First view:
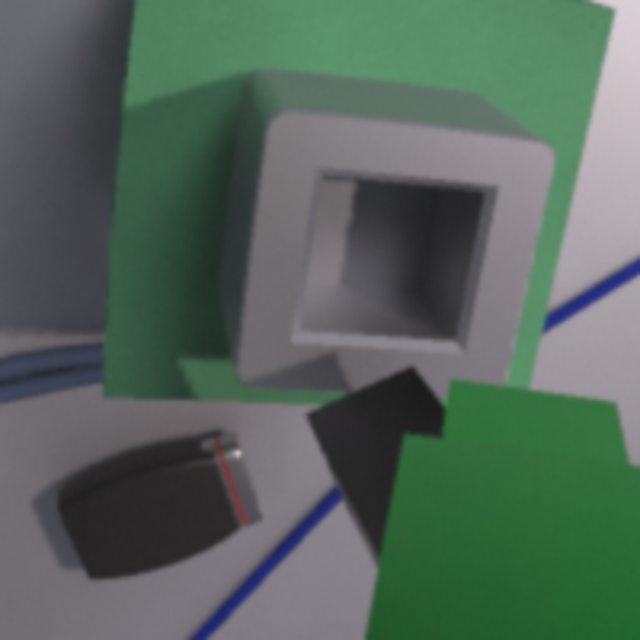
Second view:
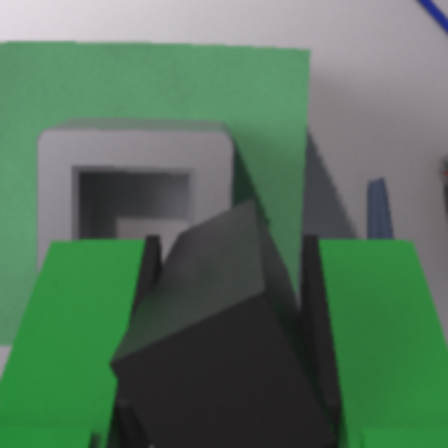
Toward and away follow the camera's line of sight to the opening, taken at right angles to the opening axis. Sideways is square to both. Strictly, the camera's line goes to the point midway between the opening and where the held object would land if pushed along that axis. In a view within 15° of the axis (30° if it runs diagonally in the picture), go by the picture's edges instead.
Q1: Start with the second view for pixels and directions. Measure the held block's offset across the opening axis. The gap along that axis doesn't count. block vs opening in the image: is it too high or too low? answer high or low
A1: low

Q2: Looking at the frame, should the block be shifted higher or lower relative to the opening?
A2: Higher

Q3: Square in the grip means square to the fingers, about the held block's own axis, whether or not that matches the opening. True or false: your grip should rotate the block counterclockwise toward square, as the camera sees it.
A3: False

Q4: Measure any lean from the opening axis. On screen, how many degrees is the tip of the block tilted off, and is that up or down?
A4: 4°, down

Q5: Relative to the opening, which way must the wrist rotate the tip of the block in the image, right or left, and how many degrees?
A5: Left, 2 degrees

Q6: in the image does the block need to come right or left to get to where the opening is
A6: left

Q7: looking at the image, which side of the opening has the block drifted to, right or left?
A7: right

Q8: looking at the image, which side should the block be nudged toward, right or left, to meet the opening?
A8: left

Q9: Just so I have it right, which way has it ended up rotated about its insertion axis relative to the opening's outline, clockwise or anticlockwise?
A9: Anticlockwise

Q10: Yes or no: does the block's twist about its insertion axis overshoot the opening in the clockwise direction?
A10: No

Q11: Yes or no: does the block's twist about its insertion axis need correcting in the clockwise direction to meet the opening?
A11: Yes
